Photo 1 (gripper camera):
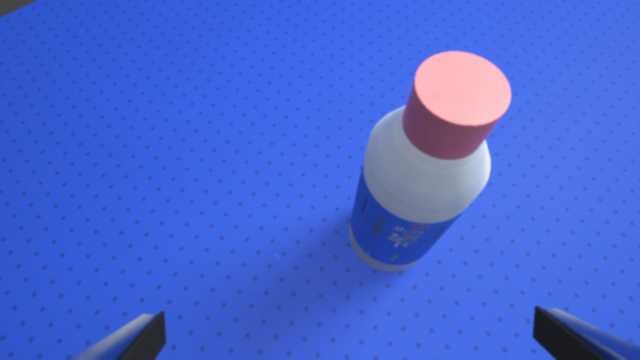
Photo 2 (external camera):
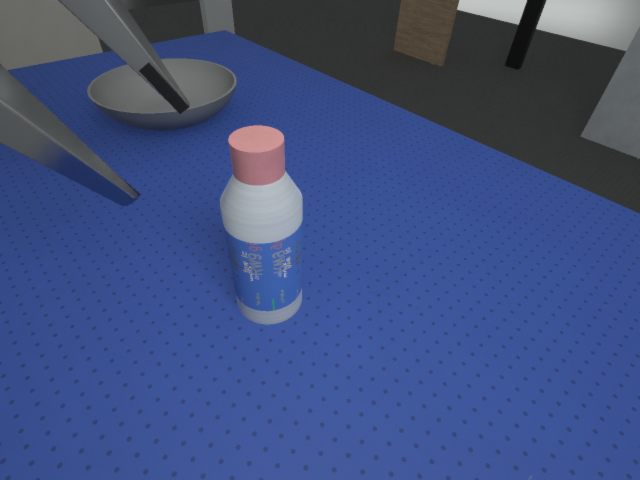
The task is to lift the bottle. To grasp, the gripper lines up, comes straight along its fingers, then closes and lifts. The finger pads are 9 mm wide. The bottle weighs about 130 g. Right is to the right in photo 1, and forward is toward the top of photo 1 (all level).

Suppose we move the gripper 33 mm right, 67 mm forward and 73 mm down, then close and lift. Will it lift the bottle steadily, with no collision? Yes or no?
Yes

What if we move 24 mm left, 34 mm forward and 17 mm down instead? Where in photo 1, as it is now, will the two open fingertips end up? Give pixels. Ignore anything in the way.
(132, 231) and (419, 228)

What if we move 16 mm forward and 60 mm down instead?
(220, 304) and (454, 301)

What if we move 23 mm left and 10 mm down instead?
(99, 330) and (439, 325)

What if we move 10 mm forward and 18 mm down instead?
(190, 300) and (498, 296)
